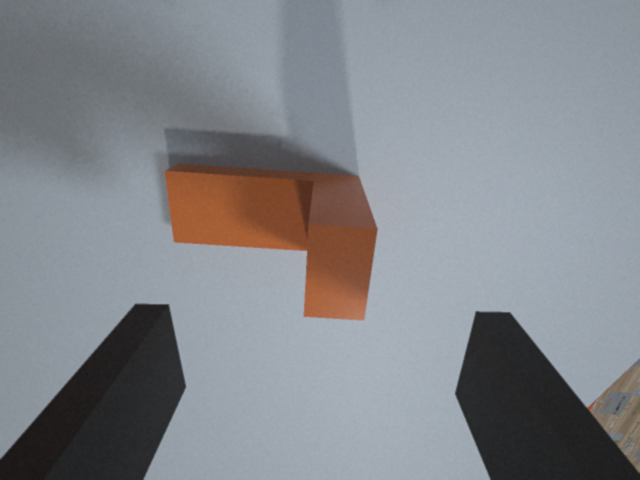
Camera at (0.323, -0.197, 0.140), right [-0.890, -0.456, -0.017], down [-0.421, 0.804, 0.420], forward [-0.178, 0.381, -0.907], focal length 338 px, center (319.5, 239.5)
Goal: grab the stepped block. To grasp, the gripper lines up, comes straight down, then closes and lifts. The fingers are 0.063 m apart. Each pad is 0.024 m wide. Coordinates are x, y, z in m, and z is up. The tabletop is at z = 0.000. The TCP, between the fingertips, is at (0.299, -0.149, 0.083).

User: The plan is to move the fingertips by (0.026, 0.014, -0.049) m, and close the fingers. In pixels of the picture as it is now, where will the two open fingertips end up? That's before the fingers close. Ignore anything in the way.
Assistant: (150, 248) and (327, 252)

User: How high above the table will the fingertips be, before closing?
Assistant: 0.033 m

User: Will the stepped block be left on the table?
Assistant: Yes.

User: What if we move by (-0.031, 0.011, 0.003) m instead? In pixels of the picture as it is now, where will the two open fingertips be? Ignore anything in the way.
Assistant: (284, 434) and (544, 441)

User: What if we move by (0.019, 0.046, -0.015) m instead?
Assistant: (91, 392) and (299, 397)

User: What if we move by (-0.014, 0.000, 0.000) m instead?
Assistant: (236, 368) and (512, 374)

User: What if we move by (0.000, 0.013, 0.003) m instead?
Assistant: (157, 394) and (432, 401)

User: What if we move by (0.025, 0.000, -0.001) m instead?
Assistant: (66, 301) and (365, 308)

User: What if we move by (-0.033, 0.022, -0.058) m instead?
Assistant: (293, 314) and (444, 318)

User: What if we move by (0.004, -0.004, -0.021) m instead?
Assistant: (201, 276) and (431, 281)

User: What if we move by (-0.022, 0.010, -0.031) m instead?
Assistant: (271, 324) and (464, 328)
